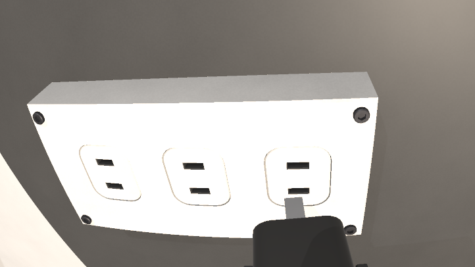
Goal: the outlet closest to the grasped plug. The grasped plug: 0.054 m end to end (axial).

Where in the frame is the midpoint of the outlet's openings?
x=298, y=178
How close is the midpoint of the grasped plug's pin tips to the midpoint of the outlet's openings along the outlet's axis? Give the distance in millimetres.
8.2 mm
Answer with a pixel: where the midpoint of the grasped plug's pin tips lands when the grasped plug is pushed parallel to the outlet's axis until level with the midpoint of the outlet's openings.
x=293, y=194
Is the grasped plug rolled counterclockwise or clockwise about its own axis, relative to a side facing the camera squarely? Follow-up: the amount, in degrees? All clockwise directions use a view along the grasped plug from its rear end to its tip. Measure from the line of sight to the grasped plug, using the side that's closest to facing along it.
Clockwise, 3°
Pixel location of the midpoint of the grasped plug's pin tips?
x=293, y=210
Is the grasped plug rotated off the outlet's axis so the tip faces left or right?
Left
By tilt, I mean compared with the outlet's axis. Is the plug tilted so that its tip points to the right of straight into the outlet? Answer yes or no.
no
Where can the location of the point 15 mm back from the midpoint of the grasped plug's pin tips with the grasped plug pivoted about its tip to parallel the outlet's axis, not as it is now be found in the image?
x=293, y=242
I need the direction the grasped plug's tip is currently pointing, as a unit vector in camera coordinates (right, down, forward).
[-0.08, -0.41, 0.91]
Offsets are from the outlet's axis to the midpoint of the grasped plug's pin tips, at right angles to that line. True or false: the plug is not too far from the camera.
False
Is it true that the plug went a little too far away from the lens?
Yes
